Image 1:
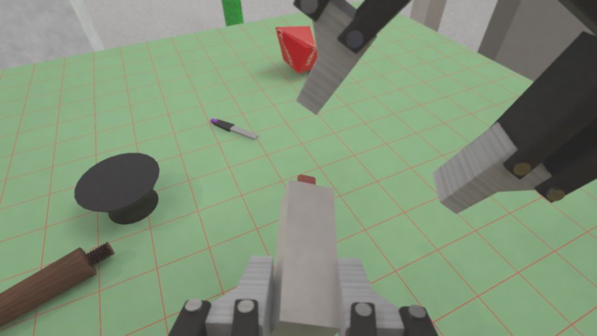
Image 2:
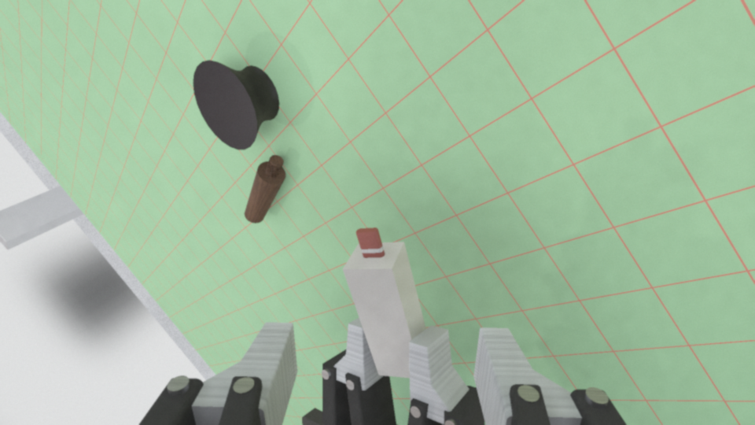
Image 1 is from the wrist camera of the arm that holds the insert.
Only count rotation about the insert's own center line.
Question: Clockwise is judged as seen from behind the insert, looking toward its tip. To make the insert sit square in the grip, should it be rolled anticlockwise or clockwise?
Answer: Anticlockwise
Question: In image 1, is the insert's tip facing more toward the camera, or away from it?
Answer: Away
